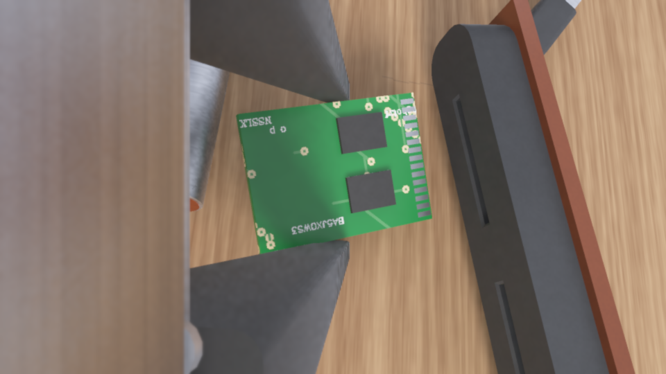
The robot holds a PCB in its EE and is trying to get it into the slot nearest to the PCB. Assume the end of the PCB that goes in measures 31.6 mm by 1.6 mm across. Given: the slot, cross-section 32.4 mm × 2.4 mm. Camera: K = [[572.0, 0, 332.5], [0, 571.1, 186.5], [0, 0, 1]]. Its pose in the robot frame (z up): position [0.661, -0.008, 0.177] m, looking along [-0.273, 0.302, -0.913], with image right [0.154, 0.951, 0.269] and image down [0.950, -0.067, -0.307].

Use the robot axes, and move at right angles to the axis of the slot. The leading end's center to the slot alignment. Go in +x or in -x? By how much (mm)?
3.5 mm +x
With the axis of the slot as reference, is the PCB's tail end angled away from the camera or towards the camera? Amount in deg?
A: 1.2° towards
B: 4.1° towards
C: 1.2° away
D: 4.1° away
B
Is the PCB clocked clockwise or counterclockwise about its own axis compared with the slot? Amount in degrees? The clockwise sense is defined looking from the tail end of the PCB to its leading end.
17.8° clockwise
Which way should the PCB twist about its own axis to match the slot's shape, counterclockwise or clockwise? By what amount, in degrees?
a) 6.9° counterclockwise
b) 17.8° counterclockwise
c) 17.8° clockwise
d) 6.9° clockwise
b
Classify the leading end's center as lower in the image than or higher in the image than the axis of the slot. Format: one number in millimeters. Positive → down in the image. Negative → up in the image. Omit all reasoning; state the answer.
-1.5
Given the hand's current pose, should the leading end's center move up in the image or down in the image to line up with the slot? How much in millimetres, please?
1.5 mm down
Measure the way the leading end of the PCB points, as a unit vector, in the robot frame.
[-0.12, 0.99, -0.04]
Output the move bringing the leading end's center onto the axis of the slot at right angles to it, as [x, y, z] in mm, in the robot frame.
[3.5, 0.0, 5.3]
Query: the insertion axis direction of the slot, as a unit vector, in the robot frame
[0.00, 1.00, 0.00]
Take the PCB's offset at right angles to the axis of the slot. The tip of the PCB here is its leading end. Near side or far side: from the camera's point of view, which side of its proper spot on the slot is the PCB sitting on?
Far side
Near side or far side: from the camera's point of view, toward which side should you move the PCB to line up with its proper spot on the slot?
Near side
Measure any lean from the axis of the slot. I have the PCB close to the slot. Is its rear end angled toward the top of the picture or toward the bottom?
Bottom
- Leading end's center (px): (421, 156)
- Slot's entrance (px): (470, 159)
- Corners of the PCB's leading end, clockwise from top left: (410, 93), (413, 92), (432, 218), (429, 218)
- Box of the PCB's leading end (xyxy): [410, 92, 432, 218]
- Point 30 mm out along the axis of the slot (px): (354, 166)
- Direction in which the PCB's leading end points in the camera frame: [0.92, -0.17, 0.36]
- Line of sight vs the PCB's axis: 59.4°
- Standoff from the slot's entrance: 9.9 mm
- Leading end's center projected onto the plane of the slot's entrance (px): (456, 154)
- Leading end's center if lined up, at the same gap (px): (433, 161)
